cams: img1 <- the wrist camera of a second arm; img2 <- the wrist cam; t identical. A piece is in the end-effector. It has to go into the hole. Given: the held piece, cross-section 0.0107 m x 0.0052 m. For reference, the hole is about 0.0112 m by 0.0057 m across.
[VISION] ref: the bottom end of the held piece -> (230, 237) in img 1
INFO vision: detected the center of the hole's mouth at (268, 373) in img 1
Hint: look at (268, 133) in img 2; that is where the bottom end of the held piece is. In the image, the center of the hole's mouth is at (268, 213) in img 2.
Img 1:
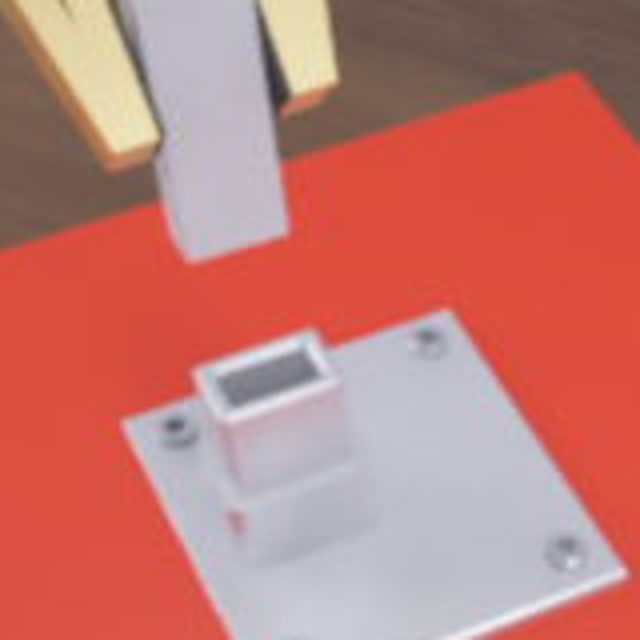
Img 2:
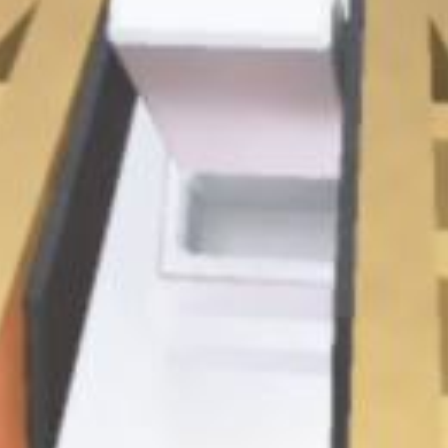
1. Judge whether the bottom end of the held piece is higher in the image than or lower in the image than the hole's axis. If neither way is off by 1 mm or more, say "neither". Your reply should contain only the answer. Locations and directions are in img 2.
neither
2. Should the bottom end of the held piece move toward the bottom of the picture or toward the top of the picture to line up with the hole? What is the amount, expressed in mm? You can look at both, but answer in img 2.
0.4 mm down
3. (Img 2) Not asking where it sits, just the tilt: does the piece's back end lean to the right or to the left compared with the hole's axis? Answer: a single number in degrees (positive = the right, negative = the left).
-2
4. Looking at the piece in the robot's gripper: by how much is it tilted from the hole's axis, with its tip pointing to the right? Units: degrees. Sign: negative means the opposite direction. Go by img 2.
+2
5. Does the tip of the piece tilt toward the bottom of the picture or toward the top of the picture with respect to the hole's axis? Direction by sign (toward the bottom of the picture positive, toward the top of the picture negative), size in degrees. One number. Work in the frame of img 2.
-1
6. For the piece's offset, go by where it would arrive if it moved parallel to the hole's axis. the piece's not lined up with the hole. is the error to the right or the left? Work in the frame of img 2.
to the right
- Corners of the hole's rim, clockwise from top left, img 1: (211, 372), (304, 341), (324, 373), (230, 406)
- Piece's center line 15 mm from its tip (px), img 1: (204, 100)
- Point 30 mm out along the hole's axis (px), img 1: (218, 135)
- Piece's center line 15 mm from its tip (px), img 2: (245, 63)
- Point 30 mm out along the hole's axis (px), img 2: (237, 89)
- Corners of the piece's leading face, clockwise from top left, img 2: (190, 94), (351, 100), (349, 172), (185, 165)
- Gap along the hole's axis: 19.1 mm
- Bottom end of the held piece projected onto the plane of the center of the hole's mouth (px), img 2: (284, 207)
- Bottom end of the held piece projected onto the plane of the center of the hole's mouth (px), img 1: (260, 379)
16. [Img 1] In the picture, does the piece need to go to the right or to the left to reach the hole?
It needs to go to the right.
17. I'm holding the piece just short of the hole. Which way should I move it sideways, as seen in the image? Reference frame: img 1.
Right.
